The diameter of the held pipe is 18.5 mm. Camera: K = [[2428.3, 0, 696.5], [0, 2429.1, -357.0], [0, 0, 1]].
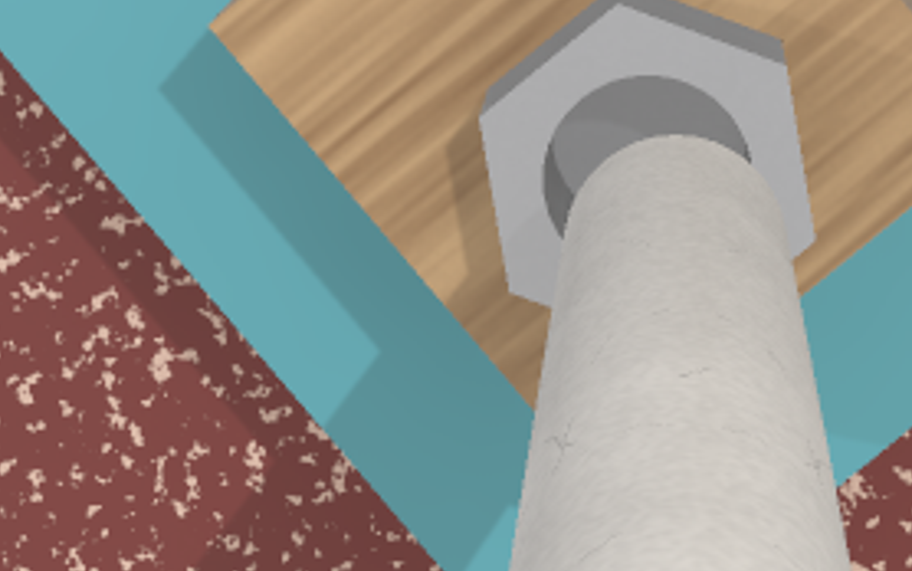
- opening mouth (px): (647,179)
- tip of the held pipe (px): (675,246)
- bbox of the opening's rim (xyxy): [542, 75, 752, 282]
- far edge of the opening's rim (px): (646,282)
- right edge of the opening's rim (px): (752,180)
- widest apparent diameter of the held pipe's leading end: 223 px
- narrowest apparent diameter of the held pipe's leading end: 220 px
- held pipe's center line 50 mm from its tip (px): (678,456)
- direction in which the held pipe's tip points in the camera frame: [-0.01, -0.01, 1.00]
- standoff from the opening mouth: 20.7 mm
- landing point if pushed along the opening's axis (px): (675,178)
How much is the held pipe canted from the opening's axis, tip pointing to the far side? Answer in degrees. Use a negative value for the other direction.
2
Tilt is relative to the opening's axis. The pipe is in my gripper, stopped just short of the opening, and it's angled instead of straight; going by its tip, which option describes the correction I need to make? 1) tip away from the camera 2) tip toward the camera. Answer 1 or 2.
2
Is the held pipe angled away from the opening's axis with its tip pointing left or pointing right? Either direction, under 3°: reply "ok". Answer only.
ok
